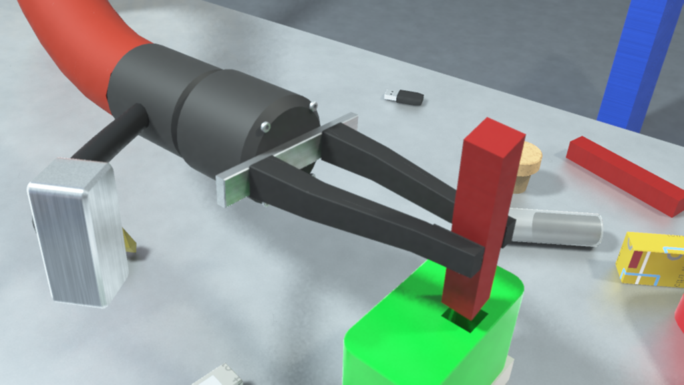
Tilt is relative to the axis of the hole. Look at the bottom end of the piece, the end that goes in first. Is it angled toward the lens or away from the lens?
away

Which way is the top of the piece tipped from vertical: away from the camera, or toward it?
toward

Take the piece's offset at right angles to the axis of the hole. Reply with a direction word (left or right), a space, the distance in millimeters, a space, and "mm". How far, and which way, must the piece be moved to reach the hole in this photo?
right 1 mm

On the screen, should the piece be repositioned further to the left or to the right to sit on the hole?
It should be repositioned further to the right.
